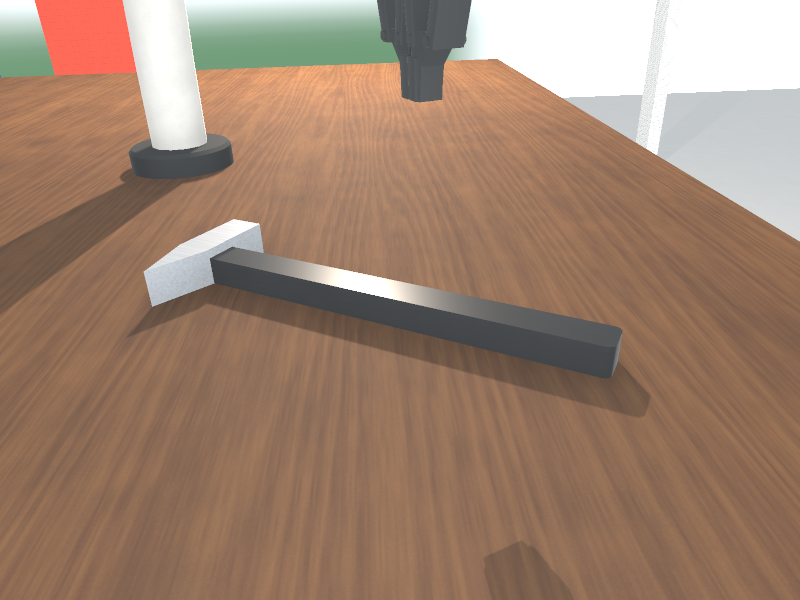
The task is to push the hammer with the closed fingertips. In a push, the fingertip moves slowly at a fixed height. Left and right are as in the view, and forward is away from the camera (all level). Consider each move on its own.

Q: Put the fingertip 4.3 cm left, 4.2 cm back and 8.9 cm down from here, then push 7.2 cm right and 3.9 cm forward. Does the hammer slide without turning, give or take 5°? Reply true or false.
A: false

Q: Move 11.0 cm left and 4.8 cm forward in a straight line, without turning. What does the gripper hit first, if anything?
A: Nothing

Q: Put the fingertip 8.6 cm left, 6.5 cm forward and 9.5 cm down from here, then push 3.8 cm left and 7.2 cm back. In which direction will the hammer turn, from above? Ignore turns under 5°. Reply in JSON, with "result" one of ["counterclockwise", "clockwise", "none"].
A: {"result": "counterclockwise"}
